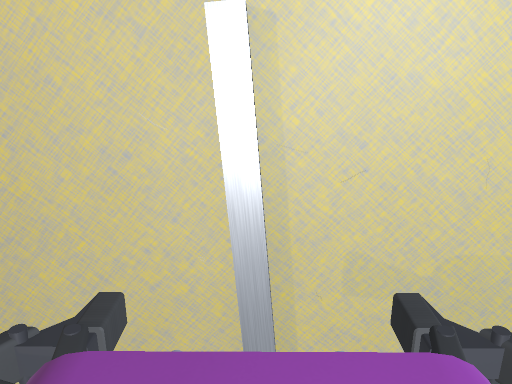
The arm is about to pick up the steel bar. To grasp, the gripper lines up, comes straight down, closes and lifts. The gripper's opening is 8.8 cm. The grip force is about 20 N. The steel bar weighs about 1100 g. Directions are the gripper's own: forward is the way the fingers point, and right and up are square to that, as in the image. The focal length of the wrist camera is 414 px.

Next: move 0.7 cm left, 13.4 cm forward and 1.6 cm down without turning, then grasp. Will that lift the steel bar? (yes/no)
yes

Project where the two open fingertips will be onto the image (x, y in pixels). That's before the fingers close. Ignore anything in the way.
(180, 213) and (315, 214)

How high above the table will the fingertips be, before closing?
1.5 cm

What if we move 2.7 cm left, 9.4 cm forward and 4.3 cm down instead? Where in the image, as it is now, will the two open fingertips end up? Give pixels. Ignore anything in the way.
(136, 280) and (288, 280)

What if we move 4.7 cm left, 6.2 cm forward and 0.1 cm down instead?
(67, 237) and (252, 237)
